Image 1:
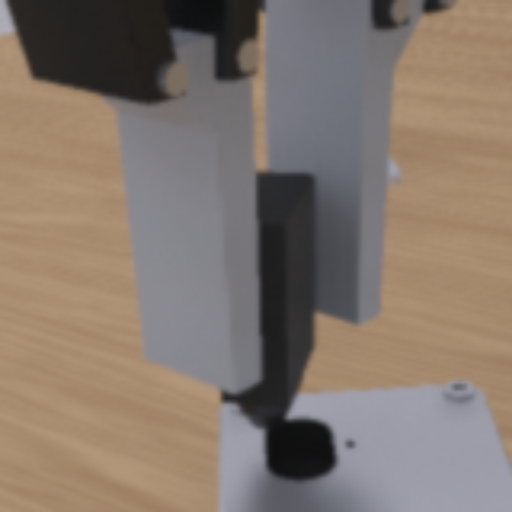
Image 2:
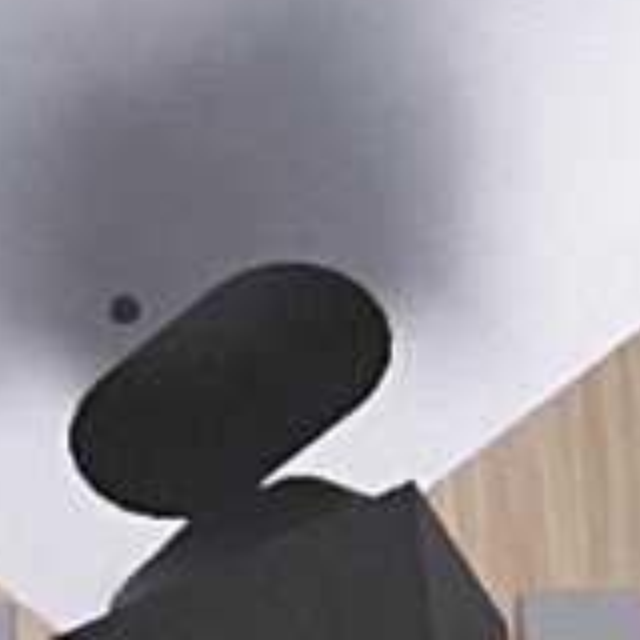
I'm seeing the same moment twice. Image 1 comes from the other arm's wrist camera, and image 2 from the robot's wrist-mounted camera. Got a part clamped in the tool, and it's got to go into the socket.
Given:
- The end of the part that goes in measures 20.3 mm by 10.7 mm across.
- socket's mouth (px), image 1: [299, 448]
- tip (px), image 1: [270, 415]
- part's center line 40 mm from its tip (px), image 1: [266, 213]
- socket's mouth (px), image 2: [229, 394]
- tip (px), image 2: [261, 530]
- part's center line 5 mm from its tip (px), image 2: [264, 588]
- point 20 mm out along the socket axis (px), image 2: [248, 629]
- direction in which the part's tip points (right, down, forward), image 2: [-0.03, -0.39, 0.92]
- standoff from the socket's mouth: 6.1 mm
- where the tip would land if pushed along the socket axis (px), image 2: [255, 462]
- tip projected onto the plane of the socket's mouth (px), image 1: [272, 442]
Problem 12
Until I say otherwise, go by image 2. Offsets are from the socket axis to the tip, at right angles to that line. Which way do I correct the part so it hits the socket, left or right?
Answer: left
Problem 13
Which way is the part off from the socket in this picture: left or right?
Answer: right
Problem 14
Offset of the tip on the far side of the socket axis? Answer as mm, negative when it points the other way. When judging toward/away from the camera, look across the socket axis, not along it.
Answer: 5.7
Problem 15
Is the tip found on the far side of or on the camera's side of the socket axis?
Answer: far side
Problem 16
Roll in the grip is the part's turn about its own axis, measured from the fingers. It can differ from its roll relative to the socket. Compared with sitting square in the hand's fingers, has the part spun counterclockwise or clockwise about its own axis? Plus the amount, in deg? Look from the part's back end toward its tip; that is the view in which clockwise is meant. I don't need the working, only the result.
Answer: counterclockwise, 28 degrees
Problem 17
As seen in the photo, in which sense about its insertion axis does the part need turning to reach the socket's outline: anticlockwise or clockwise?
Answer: anticlockwise
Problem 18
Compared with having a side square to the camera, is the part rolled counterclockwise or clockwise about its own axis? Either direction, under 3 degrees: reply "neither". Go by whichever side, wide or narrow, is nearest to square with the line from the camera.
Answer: counterclockwise
